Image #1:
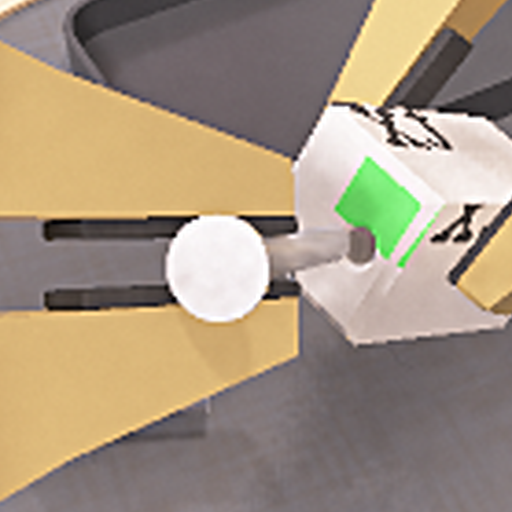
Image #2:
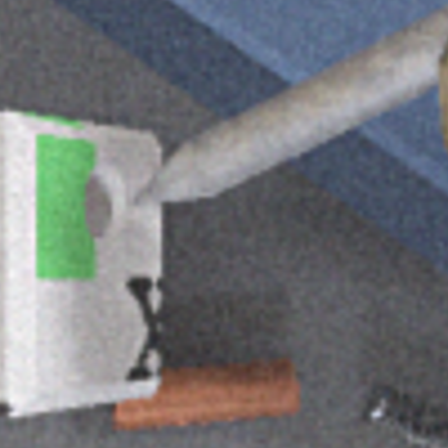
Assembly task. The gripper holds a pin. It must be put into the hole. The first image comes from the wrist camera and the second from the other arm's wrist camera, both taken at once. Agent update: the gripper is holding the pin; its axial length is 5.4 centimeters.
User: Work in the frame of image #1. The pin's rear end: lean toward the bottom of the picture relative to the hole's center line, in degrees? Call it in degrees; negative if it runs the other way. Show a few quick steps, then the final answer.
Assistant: Tip at (346, 240)
50 mm back along its center line: (231, 265)
If it were straight, that would be at (78, 245)
The difference has a component of 23.0 px toward the bottom of the picture
At about 9.02 px/mm, that's 23.0 / 9.02 = 2.5 mm
Its rear end leans asin(2.5 / 50) = 3° that way, so its tip points toward the top of the picture
So: 3

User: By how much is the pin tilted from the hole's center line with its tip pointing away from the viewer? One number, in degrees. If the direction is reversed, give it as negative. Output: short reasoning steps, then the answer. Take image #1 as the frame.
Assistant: If it were straight, the pin would be seen about 37° from end-on
It's seen about 14° from end-on
Its rear end leans 37 - 14 = 23° toward the viewer, so its tip points away from the viewer
So: 23

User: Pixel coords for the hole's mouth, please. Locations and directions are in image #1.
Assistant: (356, 246)

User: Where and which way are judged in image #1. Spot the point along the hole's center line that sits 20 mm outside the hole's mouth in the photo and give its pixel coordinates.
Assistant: (266, 248)

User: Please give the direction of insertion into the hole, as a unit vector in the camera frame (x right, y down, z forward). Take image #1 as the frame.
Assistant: [0.64, -0.03, 0.77]

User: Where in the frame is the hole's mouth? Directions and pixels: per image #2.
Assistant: (105, 205)

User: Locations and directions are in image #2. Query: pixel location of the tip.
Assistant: (134, 201)

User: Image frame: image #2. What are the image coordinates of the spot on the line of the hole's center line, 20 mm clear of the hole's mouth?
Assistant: (318, 200)

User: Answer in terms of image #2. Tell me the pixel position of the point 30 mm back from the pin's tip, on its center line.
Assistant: (423, 55)

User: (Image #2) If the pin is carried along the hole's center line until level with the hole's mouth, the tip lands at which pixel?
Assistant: (97, 202)

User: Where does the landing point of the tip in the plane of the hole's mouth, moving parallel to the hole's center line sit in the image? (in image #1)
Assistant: (361, 240)

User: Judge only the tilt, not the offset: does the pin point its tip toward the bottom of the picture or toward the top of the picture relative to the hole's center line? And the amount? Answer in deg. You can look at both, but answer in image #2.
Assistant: Down, 20 degrees

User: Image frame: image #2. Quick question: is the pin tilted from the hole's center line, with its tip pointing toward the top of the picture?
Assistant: No
